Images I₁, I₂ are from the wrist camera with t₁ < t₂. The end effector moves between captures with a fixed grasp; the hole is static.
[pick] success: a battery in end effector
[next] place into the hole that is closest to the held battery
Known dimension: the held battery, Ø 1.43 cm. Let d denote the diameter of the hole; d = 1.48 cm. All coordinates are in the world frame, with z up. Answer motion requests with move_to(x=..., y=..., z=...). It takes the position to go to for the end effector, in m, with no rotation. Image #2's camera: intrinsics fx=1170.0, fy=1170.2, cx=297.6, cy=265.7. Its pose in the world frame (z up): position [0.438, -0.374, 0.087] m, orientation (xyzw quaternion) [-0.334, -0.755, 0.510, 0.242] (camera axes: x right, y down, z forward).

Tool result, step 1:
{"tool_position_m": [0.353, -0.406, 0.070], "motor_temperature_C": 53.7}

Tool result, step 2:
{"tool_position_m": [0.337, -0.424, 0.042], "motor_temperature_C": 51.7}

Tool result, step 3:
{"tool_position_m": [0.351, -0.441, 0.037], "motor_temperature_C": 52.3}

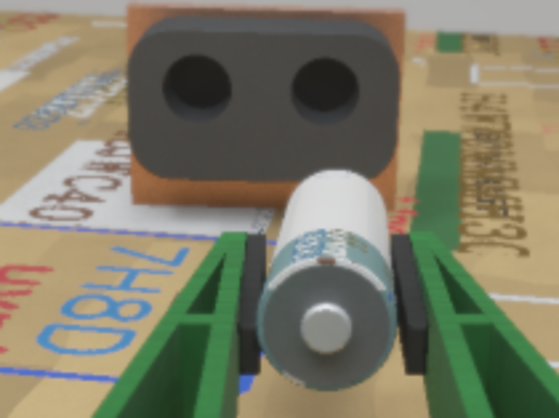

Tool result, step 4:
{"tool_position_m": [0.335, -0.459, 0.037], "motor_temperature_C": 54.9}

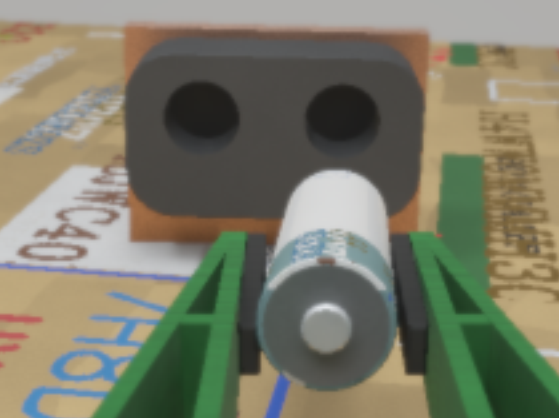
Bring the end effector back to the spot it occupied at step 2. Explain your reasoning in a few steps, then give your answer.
Now at [0.335, -0.459, 0.037]
Move by [0.002, 0.035, 0.005]
x: 0.335 + 0.002 = 0.337
y: -0.459 + 0.035 = -0.424
z: 0.037 + 0.005 = 0.042
Final answer: move_to(x=0.337, y=-0.424, z=0.042)
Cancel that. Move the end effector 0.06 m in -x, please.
move_to(x=0.275, y=-0.459, z=0.037)
